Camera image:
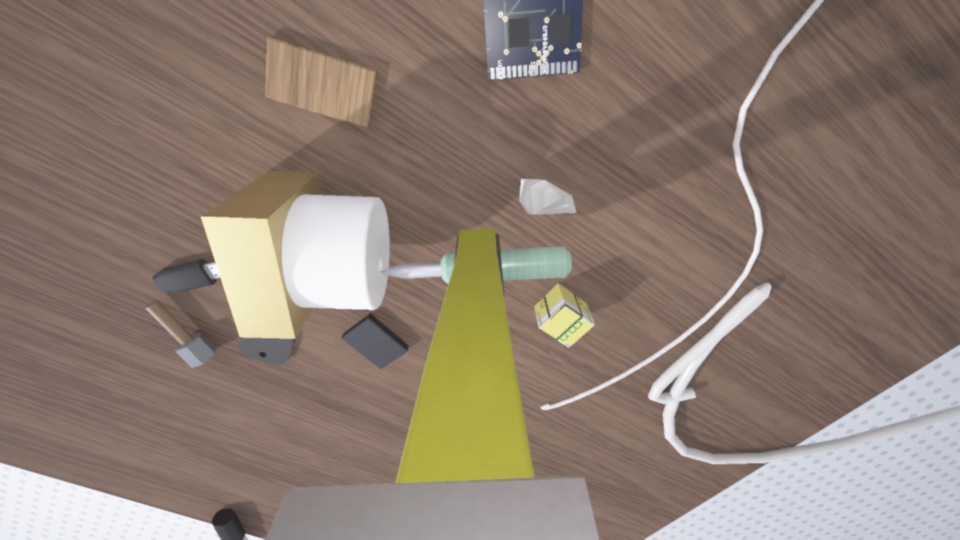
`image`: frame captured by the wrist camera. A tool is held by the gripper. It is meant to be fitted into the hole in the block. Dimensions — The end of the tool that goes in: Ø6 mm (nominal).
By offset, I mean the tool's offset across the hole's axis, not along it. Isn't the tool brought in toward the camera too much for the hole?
Yes
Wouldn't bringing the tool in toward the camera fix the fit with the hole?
No
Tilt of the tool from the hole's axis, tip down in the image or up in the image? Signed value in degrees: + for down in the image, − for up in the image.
5
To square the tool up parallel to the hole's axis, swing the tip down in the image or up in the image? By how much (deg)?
Up, 5 deg
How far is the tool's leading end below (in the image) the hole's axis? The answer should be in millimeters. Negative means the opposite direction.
2.5
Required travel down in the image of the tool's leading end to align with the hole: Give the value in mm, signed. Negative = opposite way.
-2.5
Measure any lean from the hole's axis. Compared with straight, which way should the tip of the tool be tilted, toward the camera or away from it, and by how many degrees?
Toward the camera, 4°
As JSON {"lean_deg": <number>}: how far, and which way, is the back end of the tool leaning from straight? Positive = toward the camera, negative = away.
{"lean_deg": 4}
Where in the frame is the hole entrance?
(379, 266)
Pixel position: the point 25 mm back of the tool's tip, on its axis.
(444, 268)
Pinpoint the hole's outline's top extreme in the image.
(380, 258)
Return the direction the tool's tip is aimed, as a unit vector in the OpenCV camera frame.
[-1.00, 0.06, 0.03]
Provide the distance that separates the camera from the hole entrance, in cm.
17.0 cm
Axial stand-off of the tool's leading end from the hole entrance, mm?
1.4 mm
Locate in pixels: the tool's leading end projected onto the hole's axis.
(383, 266)
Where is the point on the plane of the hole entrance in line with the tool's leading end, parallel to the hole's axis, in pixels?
(376, 272)
